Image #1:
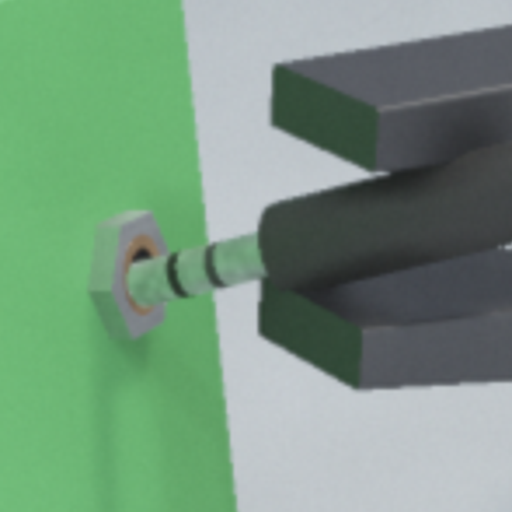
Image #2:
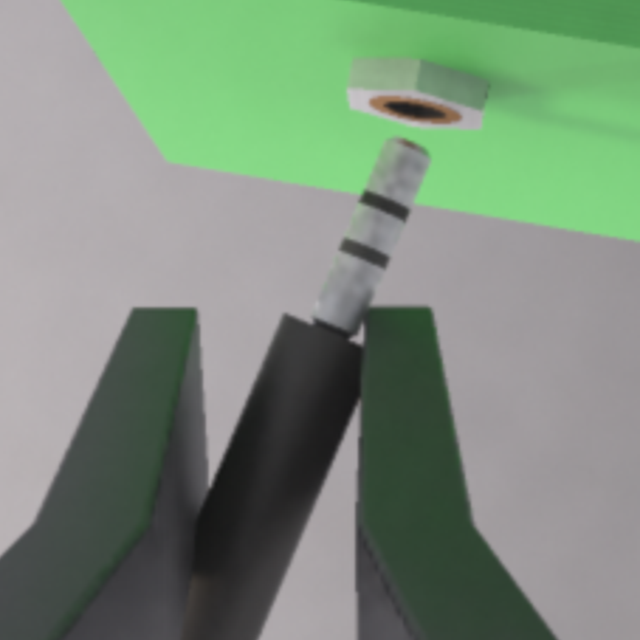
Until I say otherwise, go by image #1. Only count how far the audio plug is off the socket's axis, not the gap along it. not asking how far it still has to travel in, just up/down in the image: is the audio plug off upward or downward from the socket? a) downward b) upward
a
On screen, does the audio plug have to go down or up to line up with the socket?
Up
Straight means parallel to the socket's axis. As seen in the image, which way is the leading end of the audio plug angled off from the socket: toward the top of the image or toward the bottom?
bottom
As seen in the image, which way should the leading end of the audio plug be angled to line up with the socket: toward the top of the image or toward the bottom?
top
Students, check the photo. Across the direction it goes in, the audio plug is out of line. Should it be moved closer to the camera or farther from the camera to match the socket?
Farther
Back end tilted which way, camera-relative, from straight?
Toward the camera.
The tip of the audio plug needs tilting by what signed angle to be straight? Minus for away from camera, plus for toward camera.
+8°
